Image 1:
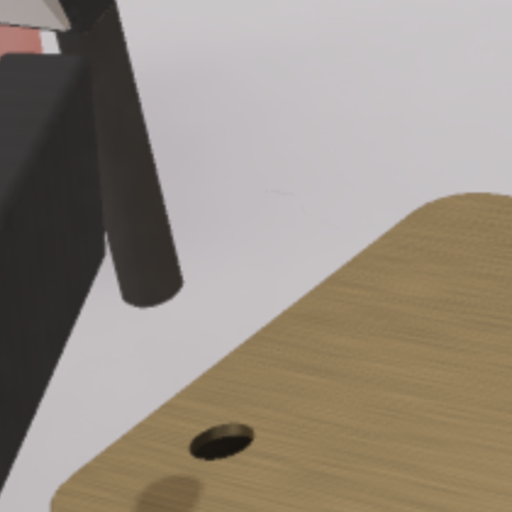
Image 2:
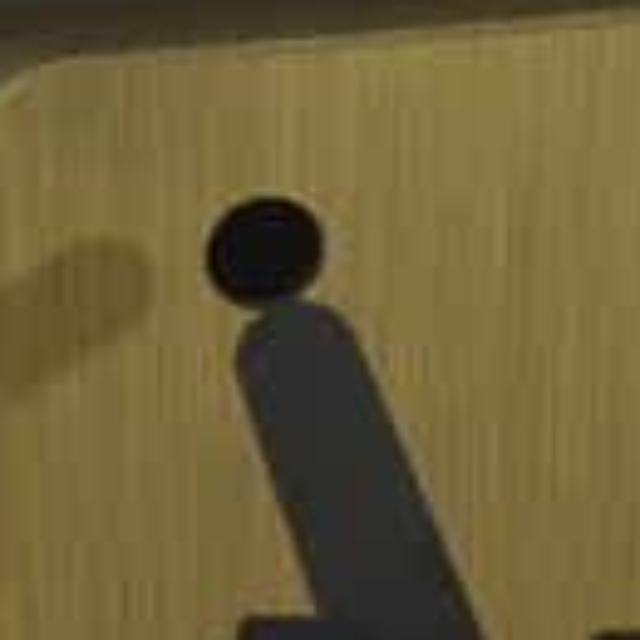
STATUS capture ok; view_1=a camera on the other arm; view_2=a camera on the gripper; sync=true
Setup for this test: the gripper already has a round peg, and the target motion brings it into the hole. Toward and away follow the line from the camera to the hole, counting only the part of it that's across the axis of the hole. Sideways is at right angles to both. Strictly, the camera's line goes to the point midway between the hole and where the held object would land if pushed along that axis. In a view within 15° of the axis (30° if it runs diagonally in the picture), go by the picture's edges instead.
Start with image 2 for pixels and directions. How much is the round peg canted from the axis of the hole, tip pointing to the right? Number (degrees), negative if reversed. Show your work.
Tip at (294, 353)
30 mm back along its center line: (395, 616)
If it were straight, that would be at (432, 598)
The difference has a component of 41.2 px to the left
At about 19.76 px/mm, that's 41.2 / 19.76 = 2.1 mm
Its back end leans asin(2.1 / 30) = 4° that way, so its tip points to the right
So: 4
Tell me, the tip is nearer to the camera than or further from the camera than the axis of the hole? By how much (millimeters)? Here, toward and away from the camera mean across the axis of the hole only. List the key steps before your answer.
Image 2: tip at (294, 353), hole at (265, 253)
Image 1: tip at (153, 293), hole at (221, 441)
Let g be the gap along the axis, d the offset away from image 2's camera, and s the offset to the right in image 2
s ≈ -1.5 mm
In image 2 it looks 6.0 mm out along the axis: 0.45 g + 0.89 d + 0.01 s = 6.0
In image 1 it looks 18.8 mm out along the axis: 0.87 g - 0.16 d + 0.46 s = 18.8
Solving: g = 21.6 mm, d = -4.2 mm
So: nearer, 4.2 mm
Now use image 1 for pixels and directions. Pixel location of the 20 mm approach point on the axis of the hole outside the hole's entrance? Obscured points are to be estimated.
(192, 296)
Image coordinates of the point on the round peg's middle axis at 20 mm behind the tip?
(117, 147)
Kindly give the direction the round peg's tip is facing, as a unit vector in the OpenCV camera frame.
[0.15, 0.93, 0.33]
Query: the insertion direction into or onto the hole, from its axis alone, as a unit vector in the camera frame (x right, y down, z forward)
[0.14, 0.95, 0.26]
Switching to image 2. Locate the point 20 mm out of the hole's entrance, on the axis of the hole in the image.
(339, 381)
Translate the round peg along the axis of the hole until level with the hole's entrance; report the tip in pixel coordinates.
(217, 216)
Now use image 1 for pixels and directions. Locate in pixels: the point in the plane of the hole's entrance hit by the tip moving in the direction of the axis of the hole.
(186, 450)
